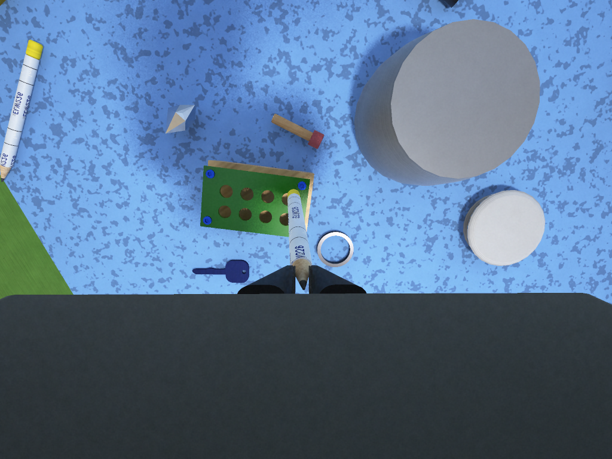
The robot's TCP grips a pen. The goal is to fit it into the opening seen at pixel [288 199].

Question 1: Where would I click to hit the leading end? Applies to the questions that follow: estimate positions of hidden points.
(293, 194)

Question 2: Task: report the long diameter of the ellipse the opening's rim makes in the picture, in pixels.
13 px

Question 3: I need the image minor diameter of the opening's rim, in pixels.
13 px

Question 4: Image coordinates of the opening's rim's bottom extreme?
(288, 205)

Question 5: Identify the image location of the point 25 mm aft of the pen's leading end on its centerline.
(294, 205)

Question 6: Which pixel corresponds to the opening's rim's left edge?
(281, 199)

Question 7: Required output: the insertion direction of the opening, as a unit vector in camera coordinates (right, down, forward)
[-0.01, -0.21, 0.98]

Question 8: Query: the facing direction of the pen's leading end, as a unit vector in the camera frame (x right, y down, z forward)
[-0.07, -0.37, 0.93]

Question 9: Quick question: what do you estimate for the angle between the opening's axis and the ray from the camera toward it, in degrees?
7°

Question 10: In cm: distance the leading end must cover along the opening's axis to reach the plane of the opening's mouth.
Can't tell exactly when looking along the axis: about 0.00 to 2.40 cm. A look from the side would help.

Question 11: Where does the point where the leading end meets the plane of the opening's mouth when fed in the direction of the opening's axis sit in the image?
(293, 193)

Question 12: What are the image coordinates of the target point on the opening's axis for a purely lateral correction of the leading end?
(287, 200)

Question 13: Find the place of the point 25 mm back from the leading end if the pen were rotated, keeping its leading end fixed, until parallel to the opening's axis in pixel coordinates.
(292, 198)

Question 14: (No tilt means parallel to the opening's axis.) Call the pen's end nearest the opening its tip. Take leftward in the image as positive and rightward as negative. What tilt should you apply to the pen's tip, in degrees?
-3°

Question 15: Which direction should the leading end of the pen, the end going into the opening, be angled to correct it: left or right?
right

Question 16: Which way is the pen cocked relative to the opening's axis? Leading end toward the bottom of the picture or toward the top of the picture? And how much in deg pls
Up, 10°

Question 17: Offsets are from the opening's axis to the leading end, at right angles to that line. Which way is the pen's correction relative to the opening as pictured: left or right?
Left

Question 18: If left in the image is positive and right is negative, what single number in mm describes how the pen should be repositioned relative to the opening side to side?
+4.3 mm

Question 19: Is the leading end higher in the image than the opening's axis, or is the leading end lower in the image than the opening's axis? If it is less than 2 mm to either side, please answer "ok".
Higher
